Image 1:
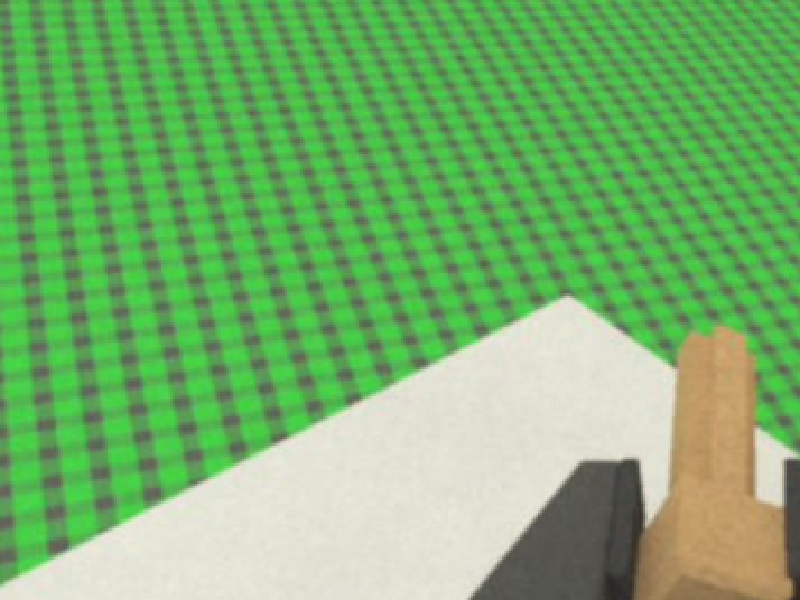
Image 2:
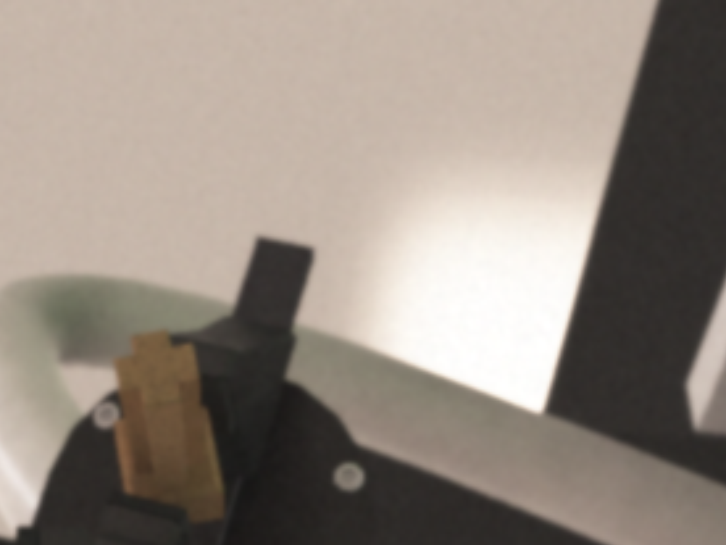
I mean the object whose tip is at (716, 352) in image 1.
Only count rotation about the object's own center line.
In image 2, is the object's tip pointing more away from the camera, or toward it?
Toward
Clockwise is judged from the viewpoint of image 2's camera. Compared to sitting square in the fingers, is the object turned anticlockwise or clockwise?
Anticlockwise
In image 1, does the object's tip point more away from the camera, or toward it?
Away
